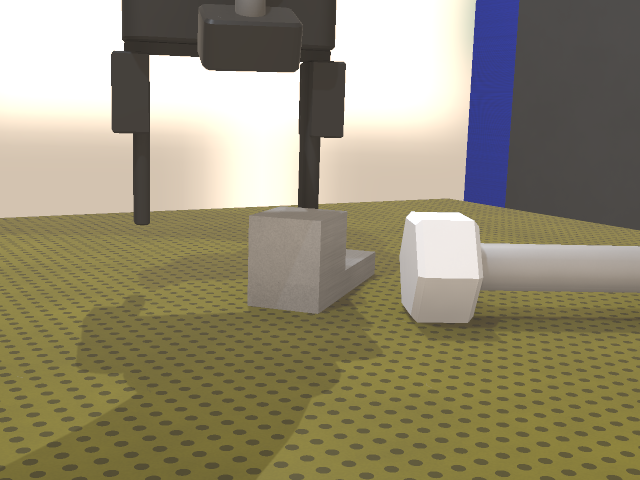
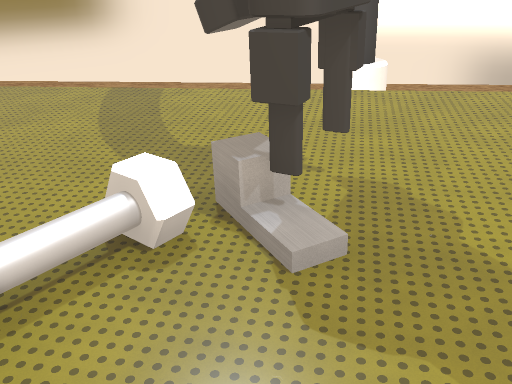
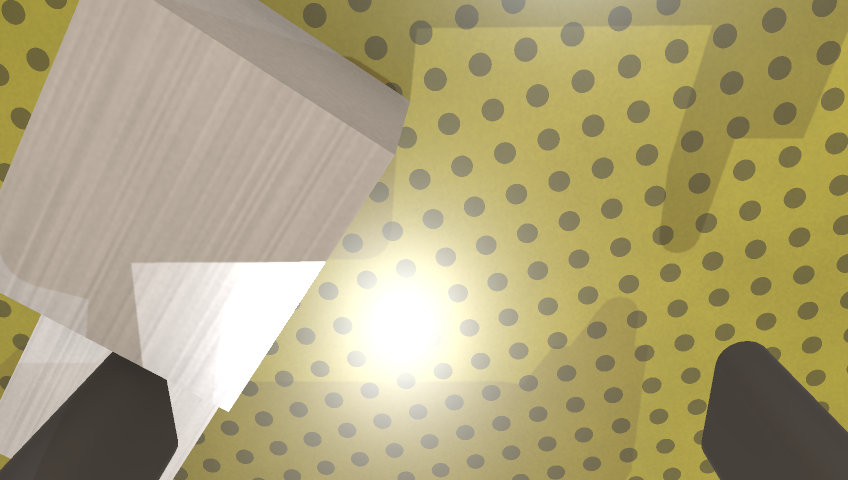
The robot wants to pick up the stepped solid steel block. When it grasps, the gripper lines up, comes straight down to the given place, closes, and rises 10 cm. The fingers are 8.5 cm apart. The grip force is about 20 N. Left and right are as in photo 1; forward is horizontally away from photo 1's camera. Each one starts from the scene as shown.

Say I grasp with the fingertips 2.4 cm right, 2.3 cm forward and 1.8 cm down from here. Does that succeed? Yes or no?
No

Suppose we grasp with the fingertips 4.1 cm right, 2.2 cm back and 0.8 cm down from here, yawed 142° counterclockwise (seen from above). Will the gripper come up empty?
No

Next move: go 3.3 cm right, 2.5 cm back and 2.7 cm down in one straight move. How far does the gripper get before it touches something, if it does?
About 1.2 cm
